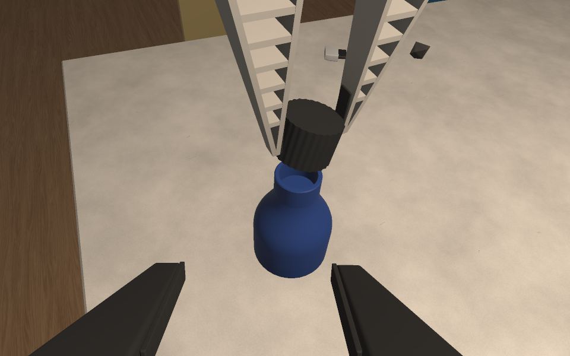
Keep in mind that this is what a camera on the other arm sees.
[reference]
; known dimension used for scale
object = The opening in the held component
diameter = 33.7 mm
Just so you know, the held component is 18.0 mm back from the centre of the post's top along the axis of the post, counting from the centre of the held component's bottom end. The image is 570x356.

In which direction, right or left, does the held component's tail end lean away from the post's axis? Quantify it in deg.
Right, 10.3°
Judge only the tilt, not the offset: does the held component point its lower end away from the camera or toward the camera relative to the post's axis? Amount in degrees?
Toward, 8.1°
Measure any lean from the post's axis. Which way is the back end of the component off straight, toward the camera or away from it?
Away from the camera, by 8.1°.
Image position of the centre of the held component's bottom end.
x=301, y=152
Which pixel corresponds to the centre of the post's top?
x=298, y=173
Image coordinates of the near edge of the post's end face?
x=296, y=191
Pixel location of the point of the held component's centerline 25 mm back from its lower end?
x=313, y=118
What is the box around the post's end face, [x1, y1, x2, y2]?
[275, 157, 321, 191]
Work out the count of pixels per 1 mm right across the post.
1.5
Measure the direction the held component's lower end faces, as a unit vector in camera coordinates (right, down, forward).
[-0.24, 0.73, 0.64]
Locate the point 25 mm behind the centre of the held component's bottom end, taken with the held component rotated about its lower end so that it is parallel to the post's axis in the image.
x=305, y=120
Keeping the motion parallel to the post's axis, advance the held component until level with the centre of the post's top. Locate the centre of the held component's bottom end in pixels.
x=299, y=172
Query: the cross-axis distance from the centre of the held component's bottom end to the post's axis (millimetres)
1.6 mm
